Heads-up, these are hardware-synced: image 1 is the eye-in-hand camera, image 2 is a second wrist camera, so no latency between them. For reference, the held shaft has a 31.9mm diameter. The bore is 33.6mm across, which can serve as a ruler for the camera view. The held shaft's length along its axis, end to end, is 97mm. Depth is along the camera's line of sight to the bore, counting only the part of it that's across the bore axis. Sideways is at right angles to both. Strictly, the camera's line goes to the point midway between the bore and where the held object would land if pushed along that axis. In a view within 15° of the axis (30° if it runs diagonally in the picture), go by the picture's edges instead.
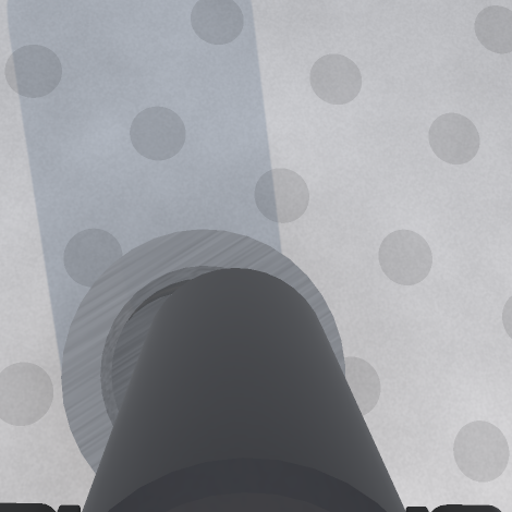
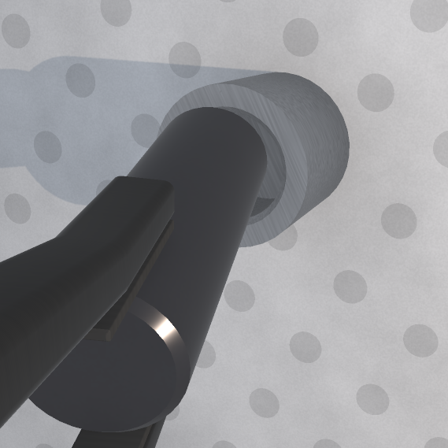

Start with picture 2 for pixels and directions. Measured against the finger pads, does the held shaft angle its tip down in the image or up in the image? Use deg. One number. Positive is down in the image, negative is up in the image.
0
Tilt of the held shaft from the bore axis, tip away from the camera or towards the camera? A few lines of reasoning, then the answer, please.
Tip at (214, 156)
50 mm back along its center line: (168, 237)
If it were straight, that would be at (111, 198)
The difference has a component of 28.3 px towards the camera
At about 3.63 px/mm, that's 28.3 / 3.63 = 7.8 mm
Its tail end leans asin(7.8 / 50) = 9° that way, so its tip points away from the camera
Answer: away
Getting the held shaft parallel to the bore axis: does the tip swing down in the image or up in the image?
down
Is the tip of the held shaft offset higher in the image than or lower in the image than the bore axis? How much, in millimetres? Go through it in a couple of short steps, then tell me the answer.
Tip at (214, 156), bore at (228, 167)
Gap along the axis ≈ 6.0 mm
Pushed straight in, it lands at (223, 152)
Its miss has a component of 16.1 px up in the image
Scale that way ≈ 3.3 px/mm
Offset = 16.1 / 3.3 = 4.9 mm
Answer: 4.9 mm higher
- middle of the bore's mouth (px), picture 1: (206, 371)
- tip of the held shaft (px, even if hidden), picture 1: (235, 357)
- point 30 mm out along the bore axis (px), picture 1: (231, 366)
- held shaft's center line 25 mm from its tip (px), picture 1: (237, 399)
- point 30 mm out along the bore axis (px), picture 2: (177, 191)
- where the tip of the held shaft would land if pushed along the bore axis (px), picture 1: (230, 358)
